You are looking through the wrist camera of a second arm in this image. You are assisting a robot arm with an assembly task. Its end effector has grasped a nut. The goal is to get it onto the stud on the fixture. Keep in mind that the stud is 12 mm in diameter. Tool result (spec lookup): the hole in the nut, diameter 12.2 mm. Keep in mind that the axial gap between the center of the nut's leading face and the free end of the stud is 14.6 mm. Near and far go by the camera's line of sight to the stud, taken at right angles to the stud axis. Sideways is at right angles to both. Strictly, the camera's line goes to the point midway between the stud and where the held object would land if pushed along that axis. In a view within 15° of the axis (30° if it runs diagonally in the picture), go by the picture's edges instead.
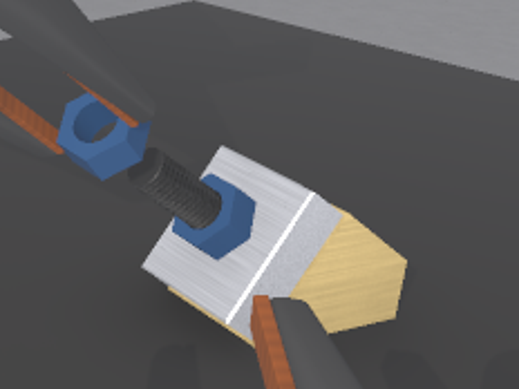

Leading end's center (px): (112, 142)
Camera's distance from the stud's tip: 34.1 cm
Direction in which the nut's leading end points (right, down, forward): [0.46, 0.44, 0.77]
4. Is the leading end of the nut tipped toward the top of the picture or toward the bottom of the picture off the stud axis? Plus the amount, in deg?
10 deg down
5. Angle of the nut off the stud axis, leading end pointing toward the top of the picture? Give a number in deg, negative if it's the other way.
-10
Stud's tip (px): (144, 166)
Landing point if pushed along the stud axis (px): (147, 167)
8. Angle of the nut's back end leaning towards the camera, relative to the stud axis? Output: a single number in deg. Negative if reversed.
10
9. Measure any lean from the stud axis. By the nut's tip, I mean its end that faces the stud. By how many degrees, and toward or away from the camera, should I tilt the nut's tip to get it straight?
10 degrees, toward the camera.
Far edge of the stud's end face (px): (132, 158)
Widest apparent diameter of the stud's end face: 45 px
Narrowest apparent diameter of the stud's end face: 29 px
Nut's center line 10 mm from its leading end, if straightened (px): (87, 124)
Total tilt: 14 deg
